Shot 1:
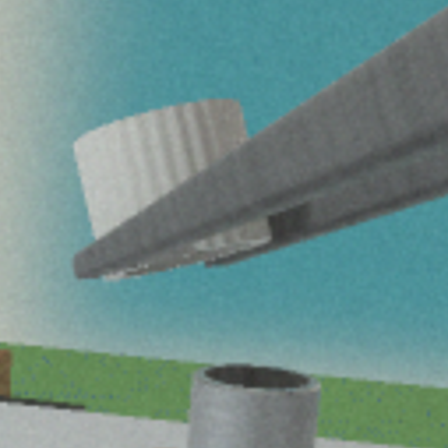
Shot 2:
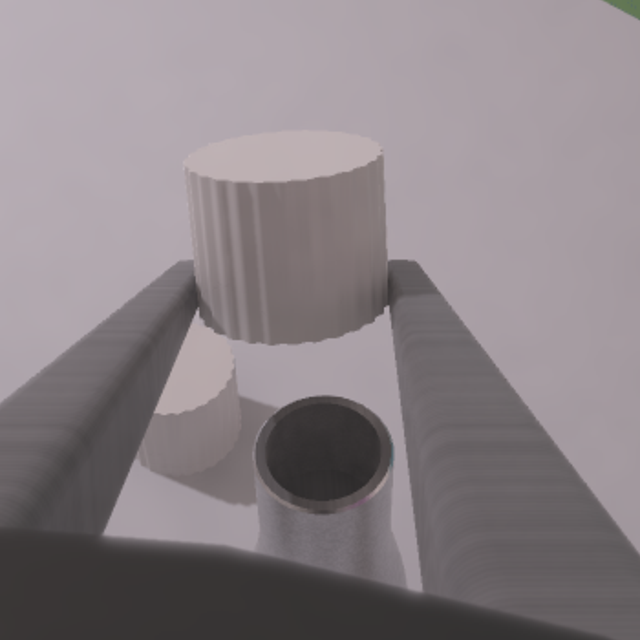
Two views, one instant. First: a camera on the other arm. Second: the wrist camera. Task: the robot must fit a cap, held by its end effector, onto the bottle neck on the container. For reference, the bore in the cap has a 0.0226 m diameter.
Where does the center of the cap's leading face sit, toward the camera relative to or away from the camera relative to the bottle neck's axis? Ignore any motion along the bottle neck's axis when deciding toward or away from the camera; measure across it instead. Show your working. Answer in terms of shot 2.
Shot 2: bottom at (294, 302), bottle neck at (323, 449)
Shot 1: bottom at (187, 259), bottle neck at (256, 377)
Let g be the gap along the axis, d the offset away from shot 2's camera, and s the offset to the right in shot 2
s ≈ -3.5 mm
In shot 2 it looks 21.2 mm out along the axis: 0.59 g + 0.81 d + 0.02 s = 21.2
In shot 1 it looks 18.3 mm out along the axis: 0.98 g + 0.12 d + 0.17 s = 18.3
Solving: g = 17.6 mm, d = 13.4 mm
=> away
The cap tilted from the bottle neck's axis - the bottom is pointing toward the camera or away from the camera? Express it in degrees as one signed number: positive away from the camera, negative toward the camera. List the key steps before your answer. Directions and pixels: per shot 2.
If it were straight, the cap would be seen about 45° from end-on
It's seen about 66° from end-on
Its upper end leans 66 - 45 = 21° away from the camera, so its bottom points toward the camera
=> -21
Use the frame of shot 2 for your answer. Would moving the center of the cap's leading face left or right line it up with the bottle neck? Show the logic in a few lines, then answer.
Bottom at (294, 302), bottle neck at (323, 449)
Gap along the axis ≈ 17.7 mm
Pushed straight on, it lands at (298, 380)
Its miss has a component of 22.3 px left
Scale that way ≈ 6.46 px/mm
Offset = 22.3 / 6.46 = 3.5 mm
=> right
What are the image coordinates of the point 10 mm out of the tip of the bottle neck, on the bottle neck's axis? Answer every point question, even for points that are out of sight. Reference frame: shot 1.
(262, 317)
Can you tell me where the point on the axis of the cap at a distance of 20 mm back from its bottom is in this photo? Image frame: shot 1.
(160, 141)
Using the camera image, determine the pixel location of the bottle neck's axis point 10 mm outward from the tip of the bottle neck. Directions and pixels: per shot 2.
(322, 406)
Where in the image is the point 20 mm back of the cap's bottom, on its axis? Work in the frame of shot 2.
(285, 173)
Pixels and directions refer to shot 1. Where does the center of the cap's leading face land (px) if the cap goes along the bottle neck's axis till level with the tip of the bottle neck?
(179, 364)
